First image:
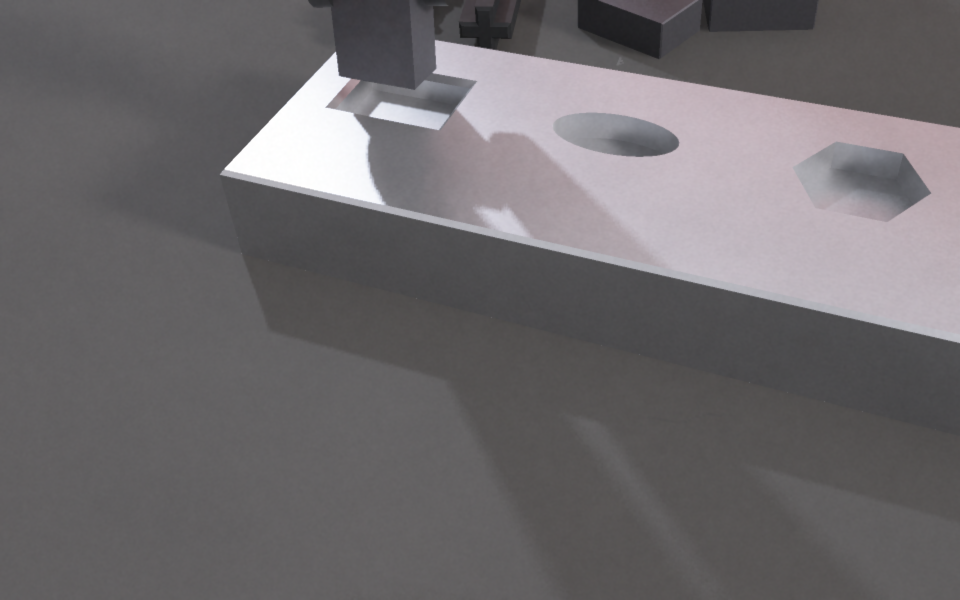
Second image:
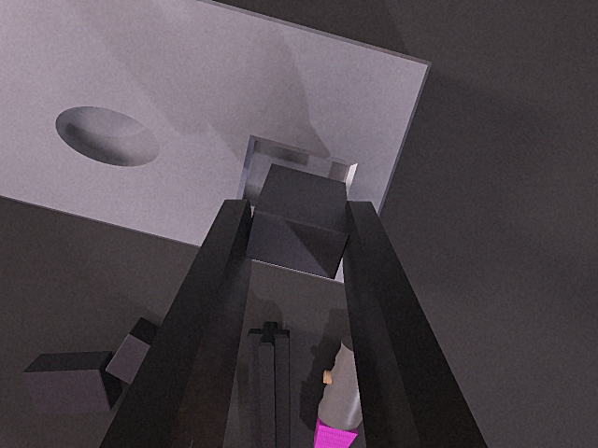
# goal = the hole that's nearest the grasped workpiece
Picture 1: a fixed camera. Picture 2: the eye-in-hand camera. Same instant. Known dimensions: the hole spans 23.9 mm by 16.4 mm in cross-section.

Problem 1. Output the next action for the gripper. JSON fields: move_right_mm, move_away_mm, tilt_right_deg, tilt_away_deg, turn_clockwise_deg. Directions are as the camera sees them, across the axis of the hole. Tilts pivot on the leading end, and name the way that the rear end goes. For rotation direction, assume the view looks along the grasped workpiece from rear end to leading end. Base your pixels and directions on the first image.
{"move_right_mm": 2.3, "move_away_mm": -0.8, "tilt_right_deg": -3, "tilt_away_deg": -6, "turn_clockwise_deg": 0}
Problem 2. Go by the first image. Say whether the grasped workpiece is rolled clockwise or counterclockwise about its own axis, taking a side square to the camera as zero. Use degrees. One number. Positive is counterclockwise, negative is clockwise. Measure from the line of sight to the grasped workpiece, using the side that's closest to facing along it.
-29
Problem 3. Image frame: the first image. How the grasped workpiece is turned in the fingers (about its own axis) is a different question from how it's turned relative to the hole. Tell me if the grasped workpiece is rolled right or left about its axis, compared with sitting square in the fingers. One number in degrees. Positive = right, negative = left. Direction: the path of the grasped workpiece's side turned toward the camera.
-13
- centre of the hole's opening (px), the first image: x=401, y=94
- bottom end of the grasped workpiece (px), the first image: x=387, y=73
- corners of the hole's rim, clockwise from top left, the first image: x=369, y=65, x=469, y=83, x=437, y=125, x=333, y=105
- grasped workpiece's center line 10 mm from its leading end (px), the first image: x=384, y=28
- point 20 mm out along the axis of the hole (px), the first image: x=390, y=7
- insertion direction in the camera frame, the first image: [0.06, 0.72, 0.69]
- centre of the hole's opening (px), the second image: x=294, y=186
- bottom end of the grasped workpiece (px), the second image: x=303, y=192
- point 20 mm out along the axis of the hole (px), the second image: x=288, y=211
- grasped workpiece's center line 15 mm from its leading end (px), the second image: x=299, y=219
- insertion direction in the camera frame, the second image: [0.05, -0.34, 0.94]
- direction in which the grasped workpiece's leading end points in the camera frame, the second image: [0.06, -0.43, 0.90]
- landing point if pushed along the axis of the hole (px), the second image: x=304, y=186
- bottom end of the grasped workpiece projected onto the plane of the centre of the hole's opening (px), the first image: x=390, y=93
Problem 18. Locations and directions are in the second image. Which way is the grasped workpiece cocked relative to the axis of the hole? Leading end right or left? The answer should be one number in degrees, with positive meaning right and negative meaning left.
0
